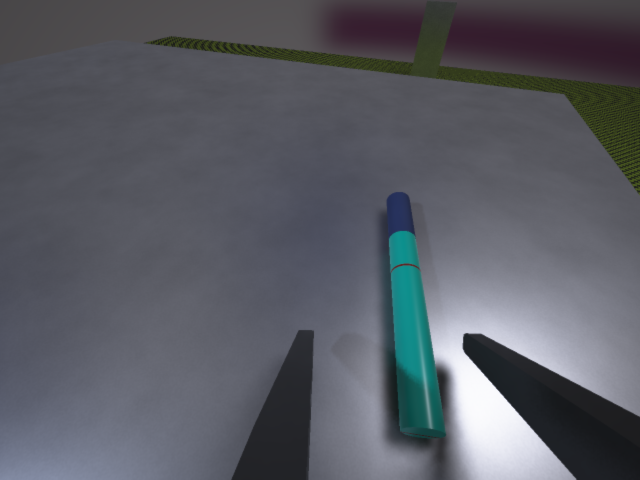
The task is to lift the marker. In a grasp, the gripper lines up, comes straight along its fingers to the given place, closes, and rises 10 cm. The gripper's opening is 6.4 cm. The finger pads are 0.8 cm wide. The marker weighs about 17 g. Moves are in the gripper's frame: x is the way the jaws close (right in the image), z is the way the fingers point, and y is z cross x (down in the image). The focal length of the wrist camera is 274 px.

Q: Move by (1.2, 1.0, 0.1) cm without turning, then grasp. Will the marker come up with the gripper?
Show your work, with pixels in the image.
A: Open fingertips: (341, 358) and (487, 361)
Their height above the table: 0.7 cm
Way in: clear.
The fingers overlap it by 1.8 cm from their tips.
Width at the pads: 1.6 cm
Once gripped, the pads press on it about 10° from head-on.
Weight: about 17 g
Center of mass: (406, 278)
The pads can hold that.
Answer: Yes
